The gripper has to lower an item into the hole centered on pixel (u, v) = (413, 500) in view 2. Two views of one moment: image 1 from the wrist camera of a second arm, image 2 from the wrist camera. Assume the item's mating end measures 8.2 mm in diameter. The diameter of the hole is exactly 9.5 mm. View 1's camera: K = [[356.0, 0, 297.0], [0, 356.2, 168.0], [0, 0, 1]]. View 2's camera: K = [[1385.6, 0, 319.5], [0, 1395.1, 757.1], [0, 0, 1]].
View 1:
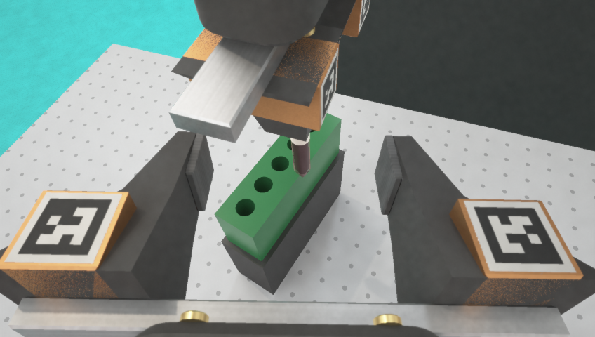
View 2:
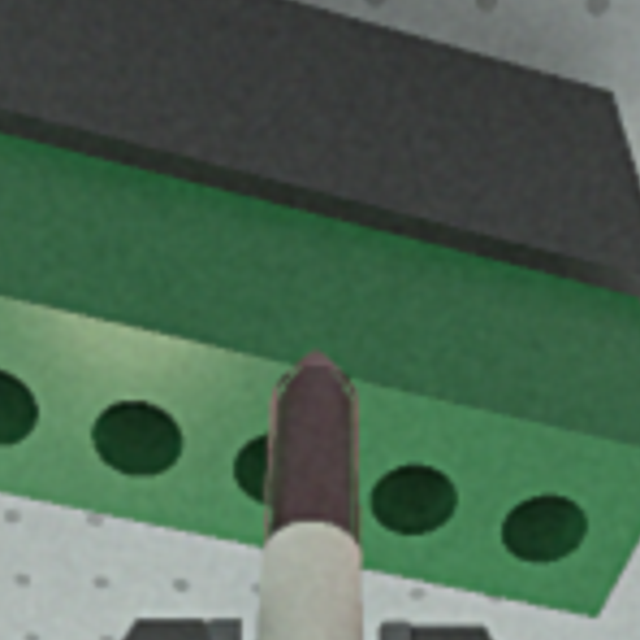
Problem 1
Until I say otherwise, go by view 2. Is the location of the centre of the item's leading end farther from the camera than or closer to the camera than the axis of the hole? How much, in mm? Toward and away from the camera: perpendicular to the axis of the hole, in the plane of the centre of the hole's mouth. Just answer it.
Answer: 17.8 mm closer
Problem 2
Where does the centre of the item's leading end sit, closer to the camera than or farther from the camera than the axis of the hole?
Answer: Closer
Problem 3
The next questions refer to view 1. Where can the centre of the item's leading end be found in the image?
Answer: (302, 175)
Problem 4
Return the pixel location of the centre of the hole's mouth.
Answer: (263, 184)
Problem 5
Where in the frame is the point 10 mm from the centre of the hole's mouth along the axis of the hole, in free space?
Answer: (260, 173)
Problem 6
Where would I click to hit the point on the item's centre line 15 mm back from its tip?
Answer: (301, 158)
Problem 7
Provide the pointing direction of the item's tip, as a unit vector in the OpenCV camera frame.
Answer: [0.05, 0.56, 0.83]
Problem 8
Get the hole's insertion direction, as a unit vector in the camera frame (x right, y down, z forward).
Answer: [0.05, 0.56, 0.83]
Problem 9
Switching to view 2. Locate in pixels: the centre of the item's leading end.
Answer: (315, 359)
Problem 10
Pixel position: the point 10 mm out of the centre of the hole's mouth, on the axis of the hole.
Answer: (417, 561)
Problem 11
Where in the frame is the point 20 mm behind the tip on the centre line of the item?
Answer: (313, 485)
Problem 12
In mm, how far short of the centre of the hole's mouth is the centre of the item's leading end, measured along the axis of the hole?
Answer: 0.6 mm
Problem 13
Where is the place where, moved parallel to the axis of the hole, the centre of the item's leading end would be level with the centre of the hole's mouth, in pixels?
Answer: (315, 356)
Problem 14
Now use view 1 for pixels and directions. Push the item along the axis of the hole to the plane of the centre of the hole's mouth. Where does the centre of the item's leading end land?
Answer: (302, 176)
